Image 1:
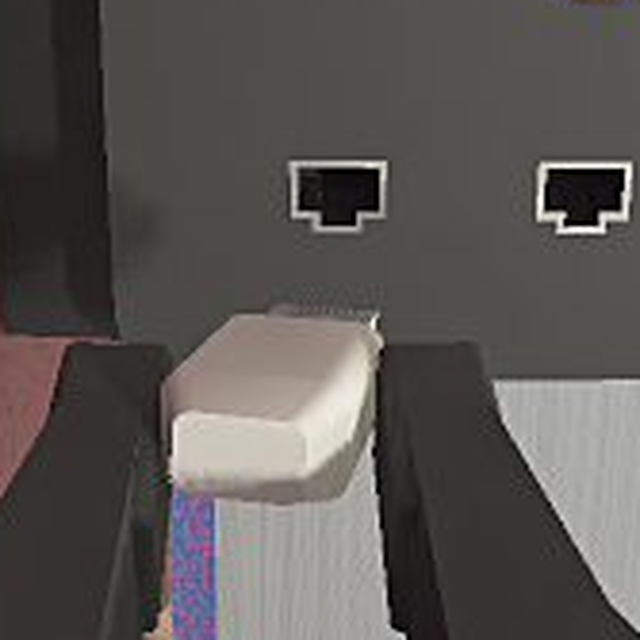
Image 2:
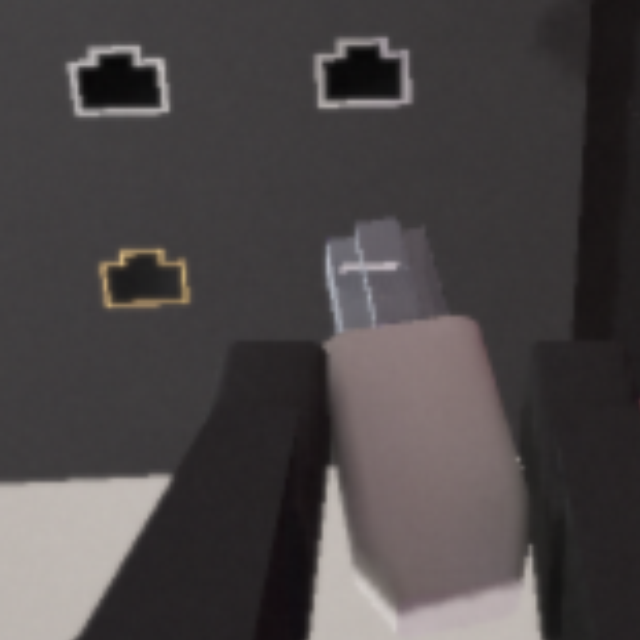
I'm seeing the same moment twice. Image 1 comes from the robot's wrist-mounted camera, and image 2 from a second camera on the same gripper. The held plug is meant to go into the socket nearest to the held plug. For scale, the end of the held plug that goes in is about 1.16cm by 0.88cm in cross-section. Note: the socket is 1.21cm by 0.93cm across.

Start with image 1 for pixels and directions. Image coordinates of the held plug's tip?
[325, 334]

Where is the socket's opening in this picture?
[338, 189]

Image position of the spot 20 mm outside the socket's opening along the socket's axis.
[335, 243]

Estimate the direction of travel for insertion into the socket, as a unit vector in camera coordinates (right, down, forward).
[0.06, -0.26, 0.96]

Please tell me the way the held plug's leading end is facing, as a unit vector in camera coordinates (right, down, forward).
[0.21, -0.03, 0.98]

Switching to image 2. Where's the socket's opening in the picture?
[363, 79]

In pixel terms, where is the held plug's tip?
[375, 251]

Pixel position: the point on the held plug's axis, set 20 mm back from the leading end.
[408, 392]

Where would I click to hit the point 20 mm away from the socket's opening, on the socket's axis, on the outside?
[365, 144]

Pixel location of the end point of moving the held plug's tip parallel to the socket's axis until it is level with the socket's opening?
[367, 76]

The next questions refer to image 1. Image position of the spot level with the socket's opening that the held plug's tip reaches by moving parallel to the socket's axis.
[333, 191]

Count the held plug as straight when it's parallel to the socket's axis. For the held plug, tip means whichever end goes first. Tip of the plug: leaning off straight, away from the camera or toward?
Away

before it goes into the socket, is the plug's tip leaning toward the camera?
no

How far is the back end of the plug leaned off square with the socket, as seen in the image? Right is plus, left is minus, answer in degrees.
-9°

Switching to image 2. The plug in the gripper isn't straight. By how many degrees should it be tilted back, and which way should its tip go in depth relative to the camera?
13°, tip away from the camera

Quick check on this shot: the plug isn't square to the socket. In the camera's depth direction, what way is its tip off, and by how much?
Toward the camera, 13°
